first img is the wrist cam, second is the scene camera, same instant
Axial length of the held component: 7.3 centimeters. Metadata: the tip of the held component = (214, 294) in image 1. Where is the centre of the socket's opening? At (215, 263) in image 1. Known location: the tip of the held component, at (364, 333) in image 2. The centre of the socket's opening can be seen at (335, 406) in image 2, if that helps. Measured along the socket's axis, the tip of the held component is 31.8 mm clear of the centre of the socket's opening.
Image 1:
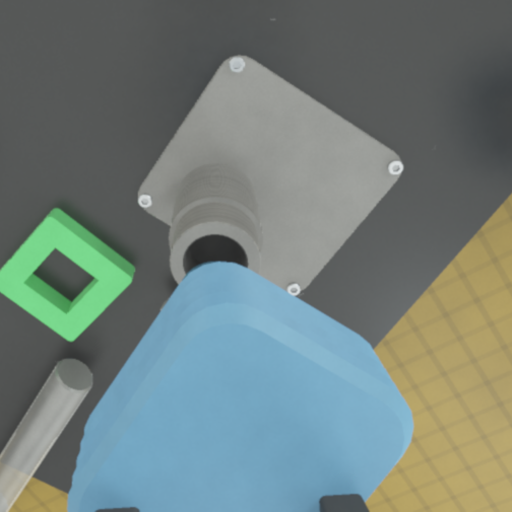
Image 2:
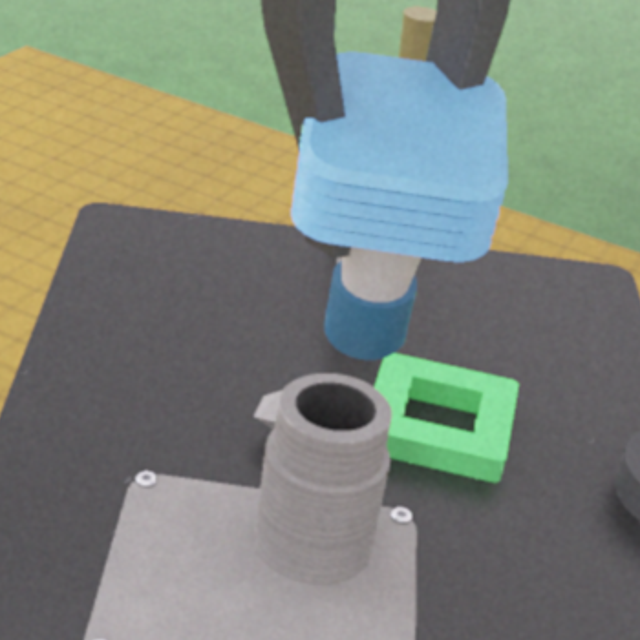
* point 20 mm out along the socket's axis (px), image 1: (214, 294)
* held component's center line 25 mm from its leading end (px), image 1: (220, 337)
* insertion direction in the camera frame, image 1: [0.06, -0.32, 0.95]
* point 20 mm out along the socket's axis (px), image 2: (344, 352)
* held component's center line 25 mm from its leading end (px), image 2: (378, 265)
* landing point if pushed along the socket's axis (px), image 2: (349, 421)
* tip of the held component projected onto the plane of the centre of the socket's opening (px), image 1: (215, 244)

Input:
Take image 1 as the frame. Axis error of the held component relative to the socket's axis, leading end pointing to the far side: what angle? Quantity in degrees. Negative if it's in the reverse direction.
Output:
+7.6

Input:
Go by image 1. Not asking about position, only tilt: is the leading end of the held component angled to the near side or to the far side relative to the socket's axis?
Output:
far side

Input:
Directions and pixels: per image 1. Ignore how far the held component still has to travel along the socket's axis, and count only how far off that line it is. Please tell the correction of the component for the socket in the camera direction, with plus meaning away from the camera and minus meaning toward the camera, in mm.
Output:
+8 mm

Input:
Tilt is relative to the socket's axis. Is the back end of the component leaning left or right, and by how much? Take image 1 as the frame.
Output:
Right, 4.1°

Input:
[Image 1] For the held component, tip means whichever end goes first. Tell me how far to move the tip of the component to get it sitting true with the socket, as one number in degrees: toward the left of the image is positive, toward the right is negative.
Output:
-4.1°
